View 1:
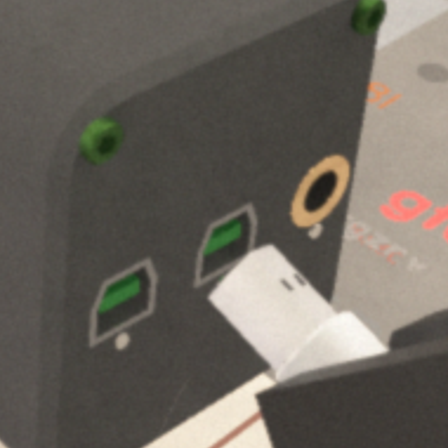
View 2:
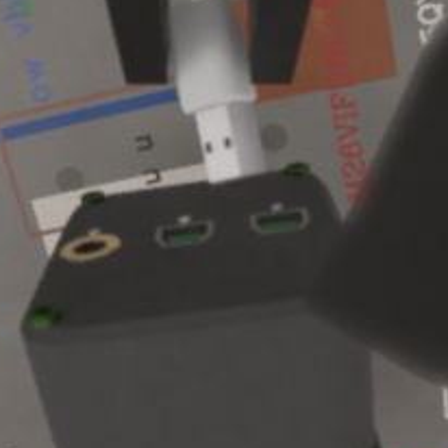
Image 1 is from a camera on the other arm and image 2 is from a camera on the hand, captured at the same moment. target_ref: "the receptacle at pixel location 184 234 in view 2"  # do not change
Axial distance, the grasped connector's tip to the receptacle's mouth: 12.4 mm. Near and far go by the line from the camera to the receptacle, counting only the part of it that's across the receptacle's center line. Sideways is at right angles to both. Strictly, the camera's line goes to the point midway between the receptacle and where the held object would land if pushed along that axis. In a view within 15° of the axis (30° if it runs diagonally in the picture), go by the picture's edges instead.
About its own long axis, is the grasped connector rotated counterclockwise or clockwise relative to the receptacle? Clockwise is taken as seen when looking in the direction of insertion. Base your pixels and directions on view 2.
clockwise

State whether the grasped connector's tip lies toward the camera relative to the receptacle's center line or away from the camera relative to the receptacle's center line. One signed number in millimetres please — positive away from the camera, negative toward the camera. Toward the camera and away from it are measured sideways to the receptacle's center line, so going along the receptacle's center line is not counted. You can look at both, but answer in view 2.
-10.6

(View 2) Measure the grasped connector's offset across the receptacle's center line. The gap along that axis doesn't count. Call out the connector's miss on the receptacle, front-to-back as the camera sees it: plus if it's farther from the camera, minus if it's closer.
-10.6 mm

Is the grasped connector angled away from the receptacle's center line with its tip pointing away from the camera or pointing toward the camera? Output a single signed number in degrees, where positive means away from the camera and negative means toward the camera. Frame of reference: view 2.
-19

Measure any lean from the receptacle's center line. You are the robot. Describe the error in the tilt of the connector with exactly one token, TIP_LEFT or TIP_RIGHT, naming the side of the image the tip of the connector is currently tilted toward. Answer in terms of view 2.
TIP_RIGHT

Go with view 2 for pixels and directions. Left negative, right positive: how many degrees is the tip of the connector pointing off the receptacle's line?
3°

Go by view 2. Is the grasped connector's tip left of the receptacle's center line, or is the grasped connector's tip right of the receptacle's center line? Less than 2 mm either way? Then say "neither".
right

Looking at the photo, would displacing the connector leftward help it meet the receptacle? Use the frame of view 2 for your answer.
Yes

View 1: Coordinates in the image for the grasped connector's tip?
(241, 268)

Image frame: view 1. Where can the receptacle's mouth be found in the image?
(226, 243)

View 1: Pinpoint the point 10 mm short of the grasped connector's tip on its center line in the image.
(299, 330)

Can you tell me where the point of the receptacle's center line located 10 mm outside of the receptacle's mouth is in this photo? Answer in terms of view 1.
(281, 284)

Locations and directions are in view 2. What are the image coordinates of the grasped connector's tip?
(235, 178)

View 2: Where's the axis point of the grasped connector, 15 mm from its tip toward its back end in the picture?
(216, 89)

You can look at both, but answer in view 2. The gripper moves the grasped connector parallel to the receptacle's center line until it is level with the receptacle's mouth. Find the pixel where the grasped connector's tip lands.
(245, 248)

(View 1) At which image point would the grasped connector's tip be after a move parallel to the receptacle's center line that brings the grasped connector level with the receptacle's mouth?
(170, 214)

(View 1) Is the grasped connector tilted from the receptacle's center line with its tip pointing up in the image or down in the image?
up
